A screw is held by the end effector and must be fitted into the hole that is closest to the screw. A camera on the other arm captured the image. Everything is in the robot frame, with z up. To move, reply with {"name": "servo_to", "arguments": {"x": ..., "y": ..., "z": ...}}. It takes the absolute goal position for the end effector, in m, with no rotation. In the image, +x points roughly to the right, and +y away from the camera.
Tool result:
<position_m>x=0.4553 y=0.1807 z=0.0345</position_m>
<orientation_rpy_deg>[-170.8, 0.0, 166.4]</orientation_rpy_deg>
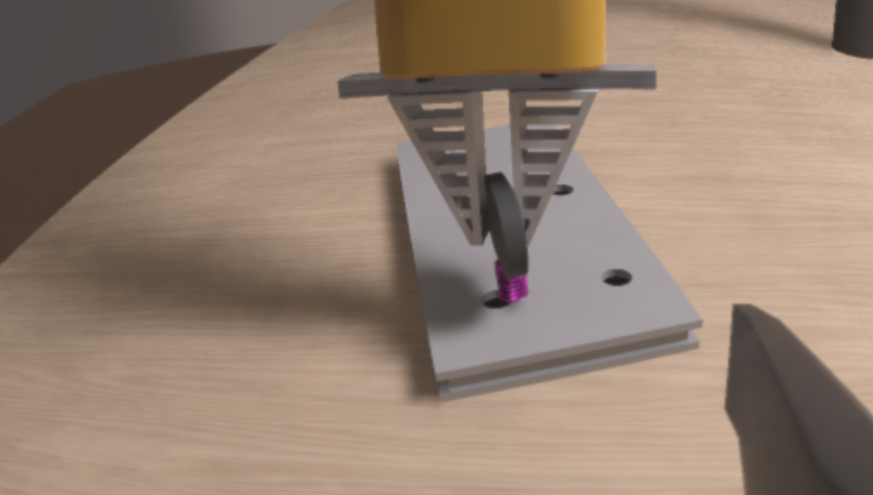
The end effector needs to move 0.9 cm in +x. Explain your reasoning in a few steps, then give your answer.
Now at x=0.4553 y=0.1807 z=0.0345
Move by x=0.0090 y=0.0000 z=0.0000
x: 0.4553 + 0.0090 = 0.4643
y: 0.1807 + 0.0000 = 0.1807
z: 0.0345 + 0.0000 = 0.0345
Answer: {"name": "servo_to", "arguments": {"x": 0.4643, "y": 0.1807, "z": 0.0345}}

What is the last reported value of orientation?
[-170.8, 0.0, 166.4]
